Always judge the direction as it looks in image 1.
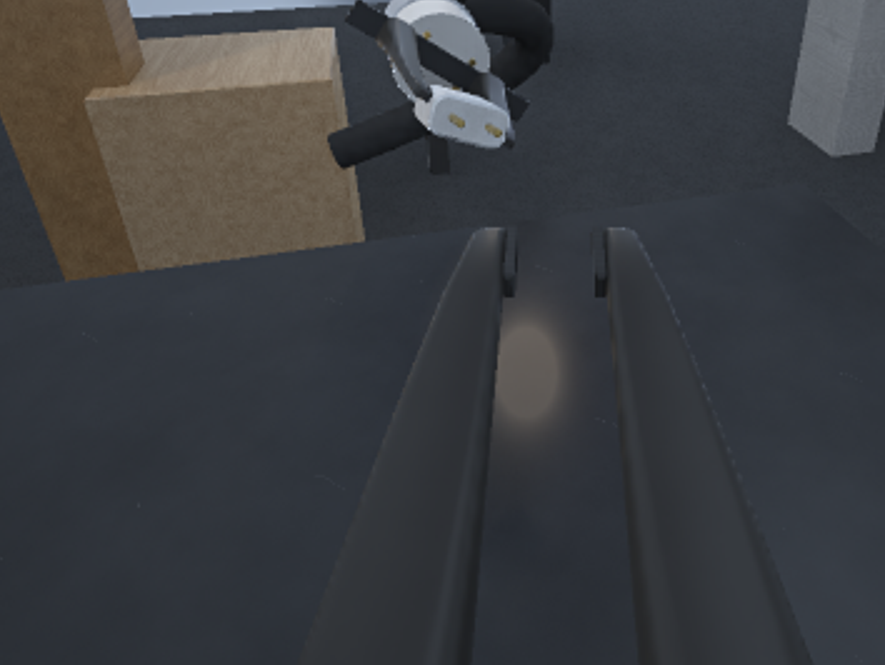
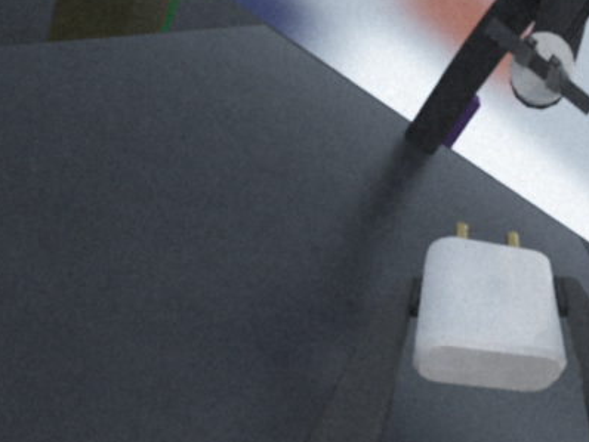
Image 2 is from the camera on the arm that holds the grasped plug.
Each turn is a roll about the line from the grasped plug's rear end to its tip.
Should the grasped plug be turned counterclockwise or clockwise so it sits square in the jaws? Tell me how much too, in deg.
Clockwise, 14°

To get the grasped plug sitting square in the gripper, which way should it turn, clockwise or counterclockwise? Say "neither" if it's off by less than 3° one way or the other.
Clockwise

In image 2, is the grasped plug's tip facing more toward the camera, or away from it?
Away
